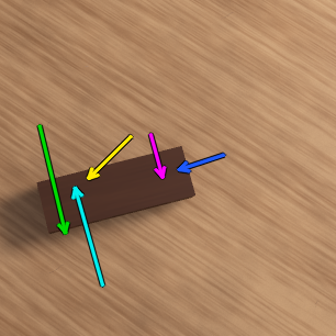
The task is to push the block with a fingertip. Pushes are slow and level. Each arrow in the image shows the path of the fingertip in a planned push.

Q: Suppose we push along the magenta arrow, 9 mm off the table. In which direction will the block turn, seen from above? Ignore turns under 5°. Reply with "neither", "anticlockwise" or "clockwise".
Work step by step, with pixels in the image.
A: The push goes from (150, 134) to (162, 176).
In the image, it goes mostly down.
The center of mass is at (115, 190).
The push's line passes right of the center of mass.
Pushing down, right of the center of mass, turns it clockwise.
Answer: clockwise
